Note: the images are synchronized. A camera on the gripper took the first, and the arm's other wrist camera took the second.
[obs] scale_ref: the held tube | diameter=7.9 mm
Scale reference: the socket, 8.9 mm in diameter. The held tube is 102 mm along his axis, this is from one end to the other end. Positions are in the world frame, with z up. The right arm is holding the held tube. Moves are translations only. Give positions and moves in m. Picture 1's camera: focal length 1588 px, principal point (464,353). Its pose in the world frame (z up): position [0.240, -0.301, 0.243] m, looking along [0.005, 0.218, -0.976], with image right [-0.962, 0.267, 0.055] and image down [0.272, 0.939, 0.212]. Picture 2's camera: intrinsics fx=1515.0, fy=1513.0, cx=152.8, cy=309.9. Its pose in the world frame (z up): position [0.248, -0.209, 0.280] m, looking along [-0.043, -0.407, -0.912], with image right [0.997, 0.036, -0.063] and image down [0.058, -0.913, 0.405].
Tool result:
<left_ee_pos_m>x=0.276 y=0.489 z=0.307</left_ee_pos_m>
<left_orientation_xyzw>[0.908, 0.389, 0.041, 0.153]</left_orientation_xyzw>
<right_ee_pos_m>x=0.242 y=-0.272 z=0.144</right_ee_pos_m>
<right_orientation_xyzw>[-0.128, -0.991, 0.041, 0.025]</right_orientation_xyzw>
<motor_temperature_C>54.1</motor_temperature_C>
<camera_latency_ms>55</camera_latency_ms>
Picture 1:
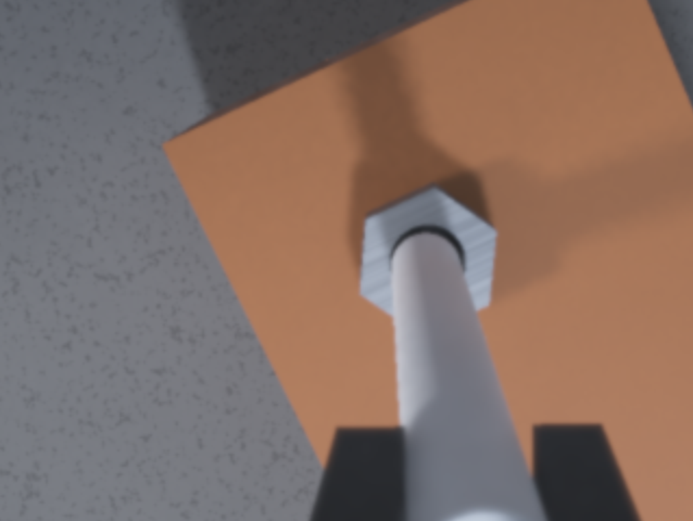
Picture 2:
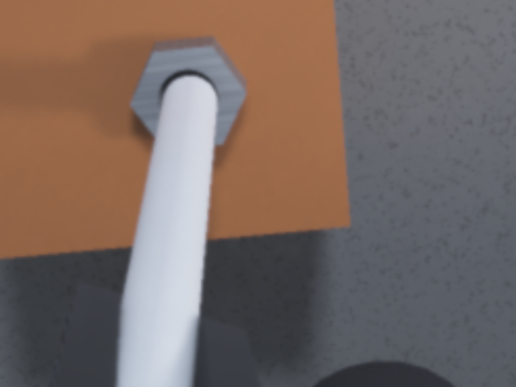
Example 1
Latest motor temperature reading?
54.1 C
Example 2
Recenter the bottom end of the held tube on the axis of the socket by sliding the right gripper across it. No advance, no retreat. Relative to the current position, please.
x=0.000 y=0.000 z=0.000
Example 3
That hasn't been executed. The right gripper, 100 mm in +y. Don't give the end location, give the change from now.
x=0.000 y=0.100 z=0.000
